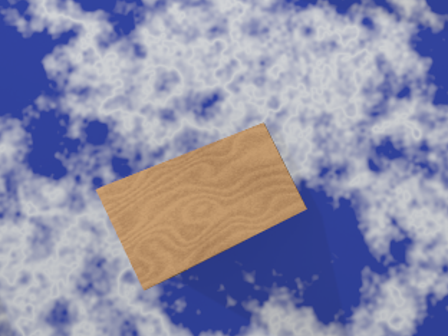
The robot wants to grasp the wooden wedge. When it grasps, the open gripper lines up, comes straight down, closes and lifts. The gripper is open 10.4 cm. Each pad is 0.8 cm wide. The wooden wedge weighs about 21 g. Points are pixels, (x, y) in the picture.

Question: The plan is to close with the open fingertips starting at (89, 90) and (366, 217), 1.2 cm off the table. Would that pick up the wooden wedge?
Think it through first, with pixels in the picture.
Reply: Way in: clear.
The fingers overlap it by 0.6 cm from their tips.
They meet a corner or a slope.
That's too steep for friction to hold.
Answer: No
